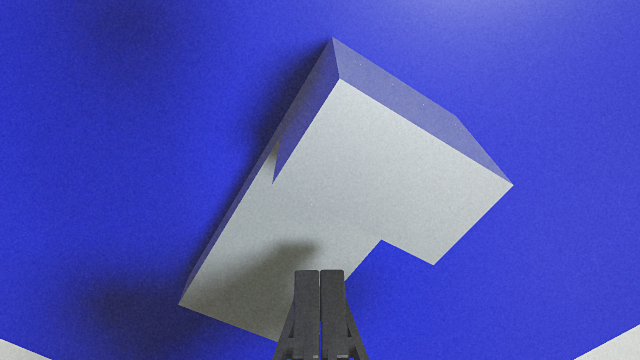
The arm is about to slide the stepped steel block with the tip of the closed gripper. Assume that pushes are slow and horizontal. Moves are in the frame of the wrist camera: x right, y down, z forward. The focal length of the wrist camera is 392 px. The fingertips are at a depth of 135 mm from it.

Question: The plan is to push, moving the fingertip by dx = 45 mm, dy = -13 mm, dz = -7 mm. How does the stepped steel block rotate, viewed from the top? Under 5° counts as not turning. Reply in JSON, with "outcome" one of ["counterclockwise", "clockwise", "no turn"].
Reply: {"outcome": "no turn"}

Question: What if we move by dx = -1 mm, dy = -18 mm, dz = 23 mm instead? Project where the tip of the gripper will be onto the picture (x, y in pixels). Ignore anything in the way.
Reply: [317, 216]

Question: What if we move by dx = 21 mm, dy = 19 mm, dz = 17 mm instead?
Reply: [373, 313]

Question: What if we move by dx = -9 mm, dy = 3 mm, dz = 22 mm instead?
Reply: [297, 269]

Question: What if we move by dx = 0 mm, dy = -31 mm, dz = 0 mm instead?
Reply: [319, 184]

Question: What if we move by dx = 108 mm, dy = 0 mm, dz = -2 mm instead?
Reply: [635, 276]

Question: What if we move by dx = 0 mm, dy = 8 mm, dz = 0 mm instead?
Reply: [319, 298]

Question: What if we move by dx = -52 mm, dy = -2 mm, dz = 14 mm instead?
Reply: [184, 261]
